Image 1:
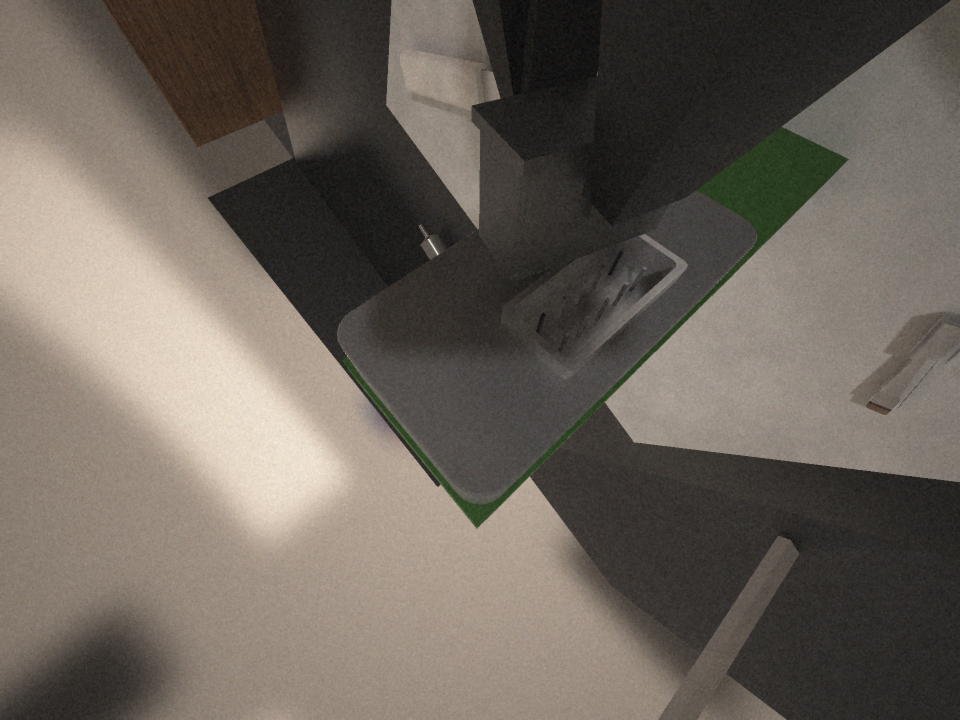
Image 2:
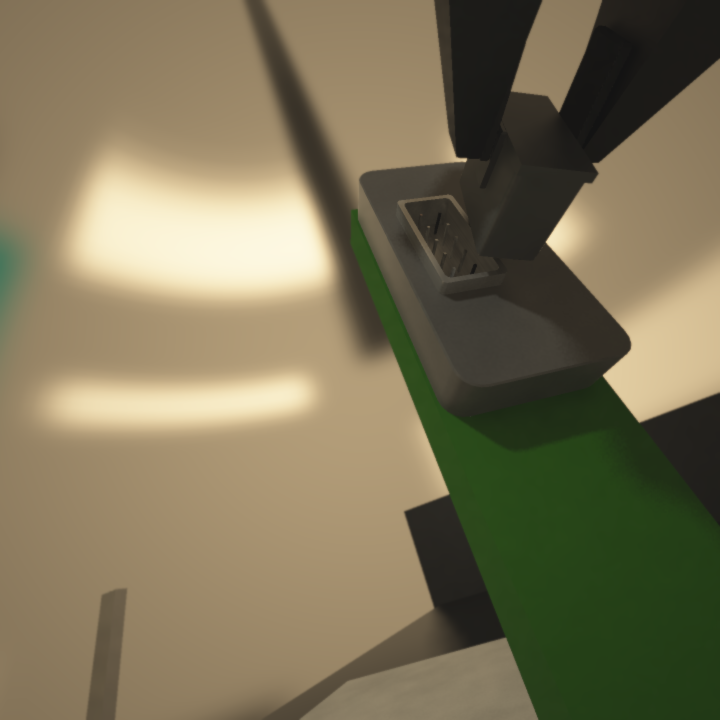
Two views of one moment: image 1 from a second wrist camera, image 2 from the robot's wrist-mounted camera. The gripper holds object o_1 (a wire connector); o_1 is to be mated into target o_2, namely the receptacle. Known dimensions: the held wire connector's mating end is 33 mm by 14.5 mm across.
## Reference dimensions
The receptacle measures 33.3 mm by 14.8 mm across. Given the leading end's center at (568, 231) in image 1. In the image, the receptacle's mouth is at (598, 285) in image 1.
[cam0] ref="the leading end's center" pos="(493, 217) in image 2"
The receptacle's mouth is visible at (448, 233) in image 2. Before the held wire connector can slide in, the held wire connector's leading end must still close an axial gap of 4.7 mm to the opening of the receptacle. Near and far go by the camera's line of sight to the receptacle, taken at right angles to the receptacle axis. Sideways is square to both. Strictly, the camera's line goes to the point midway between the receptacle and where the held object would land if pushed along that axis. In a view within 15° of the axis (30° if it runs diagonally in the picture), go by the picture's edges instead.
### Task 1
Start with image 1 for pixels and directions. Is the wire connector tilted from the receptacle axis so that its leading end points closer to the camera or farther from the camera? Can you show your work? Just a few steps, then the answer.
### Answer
If it were straight, the wire connector would be seen about 48° from end-on
It's seen about 52° from end-on
Its tail end leans 52 - 48 = 4° farther from the camera, so its leading end points closer to the camera
So: Closer
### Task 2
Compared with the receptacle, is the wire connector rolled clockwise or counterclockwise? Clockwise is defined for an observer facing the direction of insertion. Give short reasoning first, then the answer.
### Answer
Across its leading end, its midline runs from (493, 257) to (636, 207)
Matched to the receptacle, that would run from (508, 272) to (620, 196)
So it's rolled about 16° clockwise
So: Clockwise
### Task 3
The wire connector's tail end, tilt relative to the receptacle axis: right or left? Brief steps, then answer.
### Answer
Leading end at (568, 231)
10 mm back along its center line: (582, 182)
If it were straight, that would be at (582, 185)
The difference has a component of 1.8 px left
At about 5.9 px/mm, that's 1.8 / 5.9 = 0.3 mm
Its tail end leans asin(0.3 / 10) = 2° that way, so its leading end points right
So: Left
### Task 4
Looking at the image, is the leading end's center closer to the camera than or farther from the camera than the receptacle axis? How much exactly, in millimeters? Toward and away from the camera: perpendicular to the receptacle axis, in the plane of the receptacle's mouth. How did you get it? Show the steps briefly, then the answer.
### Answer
Image 1: leading end at (568, 231), receptacle at (598, 285)
Image 2: leading end at (493, 217), receptacle at (448, 233)
Let g be the gap along the axis, d the offset away from image 1's camera, and s the offset to the right in image 1
s ≈ -9.1 mm
In image 1 it looks 7.3 mm out along the axis: 0.67 g + 0.74 d + 0.07 s = 7.3
In image 2 it looks 6.2 mm out along the axis: 0.83 g - 0.3 d - 0.46 s = 6.2
Solving: g = 4.7 mm, d = 6.4 mm
So: Farther, 6.4 mm
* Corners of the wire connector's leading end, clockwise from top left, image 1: (476, 233), (614, 188), (659, 229), (512, 283)
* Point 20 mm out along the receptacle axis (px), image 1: (641, 197)
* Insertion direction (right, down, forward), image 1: [-0.01, 0.45, 0.89]
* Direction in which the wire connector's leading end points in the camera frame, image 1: [-0.01, 0.51, 0.86]
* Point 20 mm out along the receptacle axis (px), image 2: (469, 156)
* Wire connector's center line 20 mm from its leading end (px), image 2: (531, 135)
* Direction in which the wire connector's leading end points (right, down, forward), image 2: [-0.10, 0.54, 0.83]
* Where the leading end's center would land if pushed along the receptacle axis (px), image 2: (487, 232)
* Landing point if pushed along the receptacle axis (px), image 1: (563, 248)
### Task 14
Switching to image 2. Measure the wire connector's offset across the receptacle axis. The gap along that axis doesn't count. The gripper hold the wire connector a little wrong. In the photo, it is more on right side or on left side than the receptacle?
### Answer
Right side
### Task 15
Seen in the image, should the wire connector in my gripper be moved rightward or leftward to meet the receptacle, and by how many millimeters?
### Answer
Leftward, 10.1 mm
